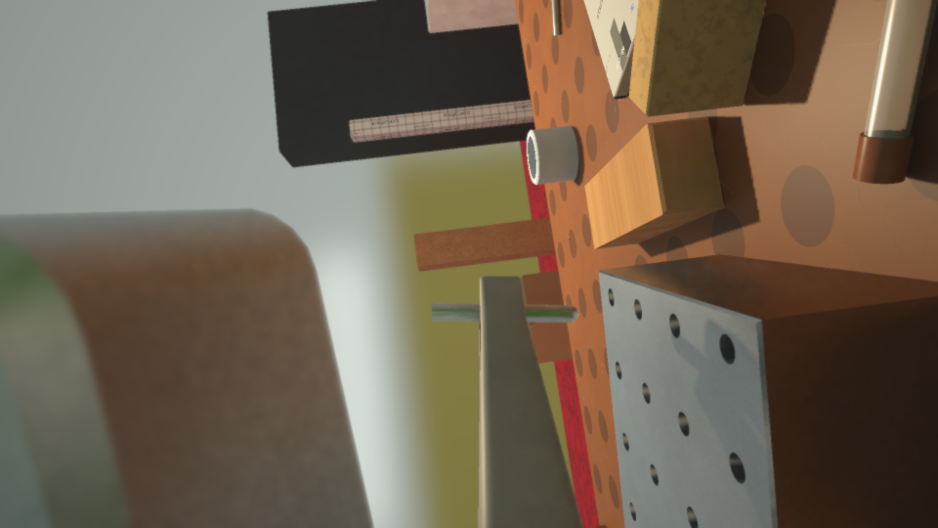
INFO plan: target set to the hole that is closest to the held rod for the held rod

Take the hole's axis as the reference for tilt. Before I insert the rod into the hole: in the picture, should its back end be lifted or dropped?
Dropped
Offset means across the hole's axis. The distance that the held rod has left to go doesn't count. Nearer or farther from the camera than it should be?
nearer
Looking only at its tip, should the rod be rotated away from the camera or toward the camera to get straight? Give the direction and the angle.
Away from the camera, 3°
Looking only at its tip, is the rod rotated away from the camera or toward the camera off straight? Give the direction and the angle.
Toward the camera, 3°
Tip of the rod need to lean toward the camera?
No
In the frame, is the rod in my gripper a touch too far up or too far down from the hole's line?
up
